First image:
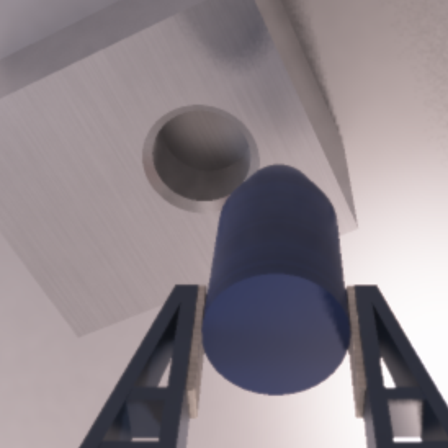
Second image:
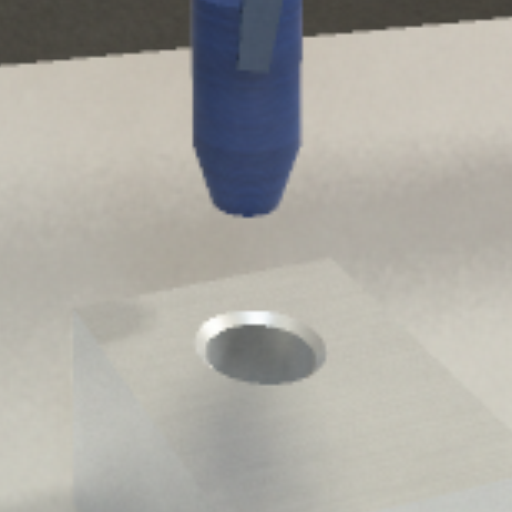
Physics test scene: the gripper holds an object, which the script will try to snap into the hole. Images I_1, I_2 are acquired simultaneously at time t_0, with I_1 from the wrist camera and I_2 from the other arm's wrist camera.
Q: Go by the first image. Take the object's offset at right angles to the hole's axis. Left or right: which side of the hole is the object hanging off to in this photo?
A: right
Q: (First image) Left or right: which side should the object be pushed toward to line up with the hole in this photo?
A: left
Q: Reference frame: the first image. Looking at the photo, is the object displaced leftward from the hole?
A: No
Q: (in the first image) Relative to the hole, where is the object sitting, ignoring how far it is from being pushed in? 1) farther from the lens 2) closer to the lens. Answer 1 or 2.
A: 2
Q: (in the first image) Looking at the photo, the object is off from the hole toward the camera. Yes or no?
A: Yes
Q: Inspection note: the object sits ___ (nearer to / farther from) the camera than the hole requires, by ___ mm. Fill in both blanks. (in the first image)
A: Nearer to, 4.7 mm
